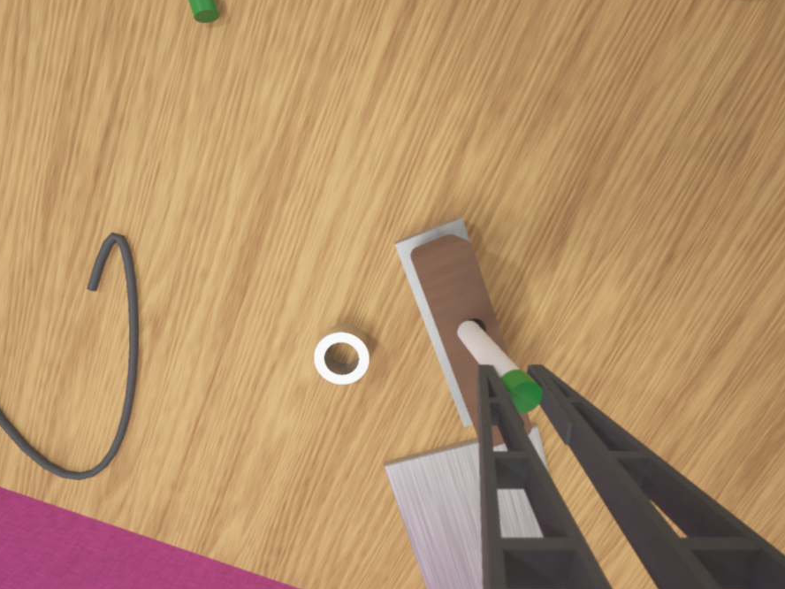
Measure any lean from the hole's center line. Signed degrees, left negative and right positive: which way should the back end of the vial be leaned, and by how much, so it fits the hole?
-8.1°
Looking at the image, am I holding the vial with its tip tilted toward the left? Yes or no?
Yes
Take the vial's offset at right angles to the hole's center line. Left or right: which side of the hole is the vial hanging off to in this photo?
left
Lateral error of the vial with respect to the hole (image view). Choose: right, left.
Left
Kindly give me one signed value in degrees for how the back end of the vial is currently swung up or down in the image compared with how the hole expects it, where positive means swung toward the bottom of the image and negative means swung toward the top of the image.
+5.8°
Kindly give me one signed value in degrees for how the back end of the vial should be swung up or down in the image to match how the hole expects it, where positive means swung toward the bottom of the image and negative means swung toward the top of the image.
-5.8°
